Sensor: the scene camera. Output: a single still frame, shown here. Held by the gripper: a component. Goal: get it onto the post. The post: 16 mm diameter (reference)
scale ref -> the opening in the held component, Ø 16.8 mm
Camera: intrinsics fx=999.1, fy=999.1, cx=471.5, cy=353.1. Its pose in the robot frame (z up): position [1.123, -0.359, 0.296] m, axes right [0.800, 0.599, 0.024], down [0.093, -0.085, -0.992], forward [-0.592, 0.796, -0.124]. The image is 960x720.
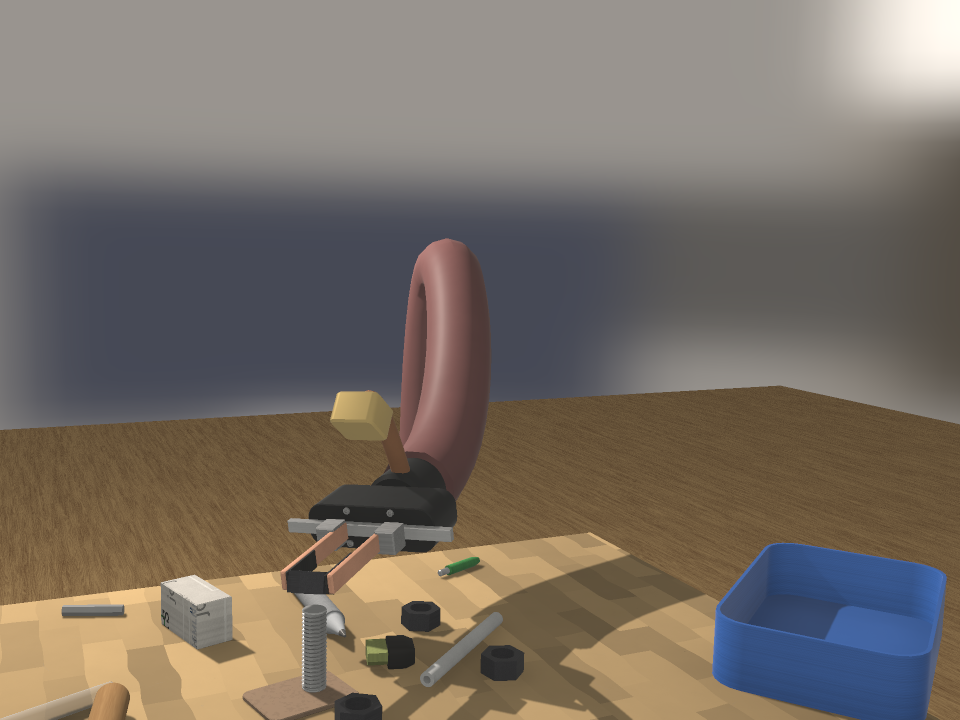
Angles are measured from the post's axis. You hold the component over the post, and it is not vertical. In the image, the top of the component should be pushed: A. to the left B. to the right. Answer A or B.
A

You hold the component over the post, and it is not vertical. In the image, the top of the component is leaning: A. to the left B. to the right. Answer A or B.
B

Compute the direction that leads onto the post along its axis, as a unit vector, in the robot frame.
[0.00, 0.00, -1.00]

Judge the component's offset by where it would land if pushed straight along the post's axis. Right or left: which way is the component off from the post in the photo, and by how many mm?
Left, 2.5 mm

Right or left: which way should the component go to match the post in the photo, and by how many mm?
Right, 2.5 mm

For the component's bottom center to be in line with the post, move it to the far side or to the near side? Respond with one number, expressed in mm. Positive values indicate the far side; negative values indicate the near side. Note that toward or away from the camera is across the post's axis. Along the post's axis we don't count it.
4.5

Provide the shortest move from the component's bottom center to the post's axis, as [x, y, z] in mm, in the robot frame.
[-1.5, 4.9, 0.0]

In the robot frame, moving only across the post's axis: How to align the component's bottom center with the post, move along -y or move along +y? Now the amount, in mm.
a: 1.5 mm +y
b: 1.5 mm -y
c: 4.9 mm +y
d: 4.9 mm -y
c

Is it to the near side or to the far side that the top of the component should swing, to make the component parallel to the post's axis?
near side

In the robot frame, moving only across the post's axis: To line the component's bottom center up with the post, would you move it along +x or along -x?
-x

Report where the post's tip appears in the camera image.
(314, 608)

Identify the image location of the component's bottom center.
(310, 593)

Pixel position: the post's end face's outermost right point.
(326, 608)

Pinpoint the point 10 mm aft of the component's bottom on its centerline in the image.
(312, 577)

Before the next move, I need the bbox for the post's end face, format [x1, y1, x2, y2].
[302, 604, 325, 613]

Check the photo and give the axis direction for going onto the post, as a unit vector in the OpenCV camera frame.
[-0.02, 0.99, 0.12]

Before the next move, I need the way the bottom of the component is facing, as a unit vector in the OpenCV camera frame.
[-0.05, 0.97, -0.22]

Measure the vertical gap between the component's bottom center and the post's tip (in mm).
11.8

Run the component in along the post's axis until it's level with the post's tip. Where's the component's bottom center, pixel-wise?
(310, 611)

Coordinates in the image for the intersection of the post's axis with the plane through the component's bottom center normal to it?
(314, 590)
